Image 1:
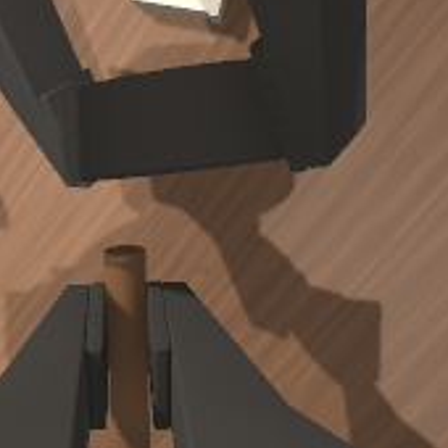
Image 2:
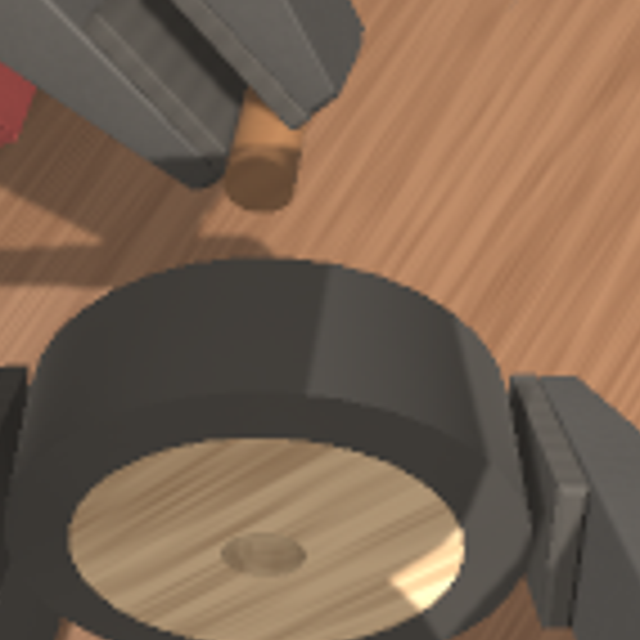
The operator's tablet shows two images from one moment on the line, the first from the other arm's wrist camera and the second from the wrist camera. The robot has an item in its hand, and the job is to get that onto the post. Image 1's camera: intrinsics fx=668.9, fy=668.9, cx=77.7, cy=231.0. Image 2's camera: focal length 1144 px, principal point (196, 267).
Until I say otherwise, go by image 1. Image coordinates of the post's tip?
(124, 249)
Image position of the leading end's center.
(191, 167)
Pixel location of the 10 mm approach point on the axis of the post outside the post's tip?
(122, 186)
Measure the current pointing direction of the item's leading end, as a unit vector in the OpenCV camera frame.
[0.12, 0.99, 0.10]
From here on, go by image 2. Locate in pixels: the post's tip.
(258, 186)
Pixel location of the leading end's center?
(265, 418)
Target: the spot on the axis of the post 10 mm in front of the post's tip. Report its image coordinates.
(241, 262)
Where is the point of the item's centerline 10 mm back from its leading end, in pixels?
(264, 508)
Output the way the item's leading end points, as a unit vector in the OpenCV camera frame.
[0.05, -0.70, 0.71]
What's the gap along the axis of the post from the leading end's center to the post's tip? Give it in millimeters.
10.8 mm
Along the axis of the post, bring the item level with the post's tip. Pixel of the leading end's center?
(280, 335)
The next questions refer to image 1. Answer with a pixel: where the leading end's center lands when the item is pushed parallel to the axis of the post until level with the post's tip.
(192, 227)
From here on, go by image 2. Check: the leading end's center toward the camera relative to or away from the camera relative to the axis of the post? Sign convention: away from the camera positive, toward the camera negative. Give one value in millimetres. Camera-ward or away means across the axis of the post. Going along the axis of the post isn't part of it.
19.0
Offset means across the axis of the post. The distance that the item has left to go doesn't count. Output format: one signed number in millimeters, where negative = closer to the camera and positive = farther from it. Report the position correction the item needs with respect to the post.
-19.0
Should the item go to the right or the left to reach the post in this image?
The left
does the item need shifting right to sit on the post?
no
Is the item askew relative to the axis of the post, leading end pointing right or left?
left
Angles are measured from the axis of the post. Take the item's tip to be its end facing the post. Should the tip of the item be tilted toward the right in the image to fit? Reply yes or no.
yes
